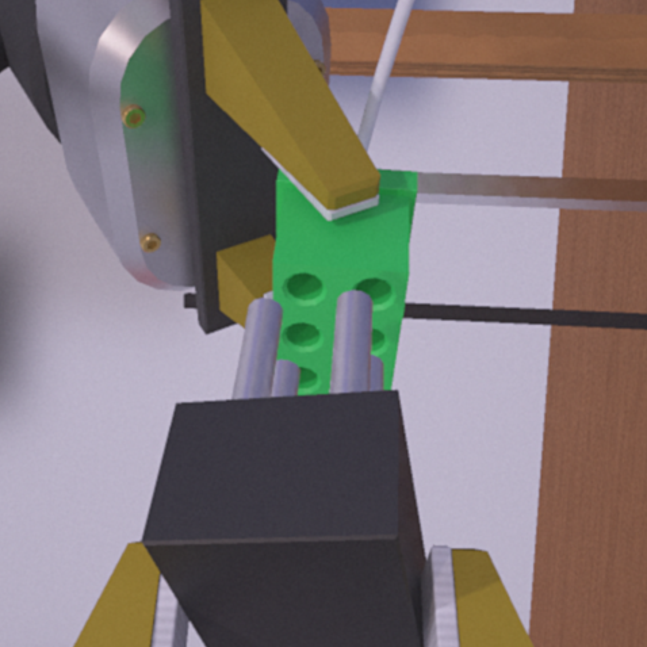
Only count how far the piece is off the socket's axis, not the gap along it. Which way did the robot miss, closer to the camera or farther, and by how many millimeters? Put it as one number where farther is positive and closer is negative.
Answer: -21.6 mm

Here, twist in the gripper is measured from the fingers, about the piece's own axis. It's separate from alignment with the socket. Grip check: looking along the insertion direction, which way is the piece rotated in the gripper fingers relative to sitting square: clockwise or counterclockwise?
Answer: Counterclockwise

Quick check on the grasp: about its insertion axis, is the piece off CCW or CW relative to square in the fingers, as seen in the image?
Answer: CCW

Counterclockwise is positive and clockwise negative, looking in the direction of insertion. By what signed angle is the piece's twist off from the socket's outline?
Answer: +12.3°
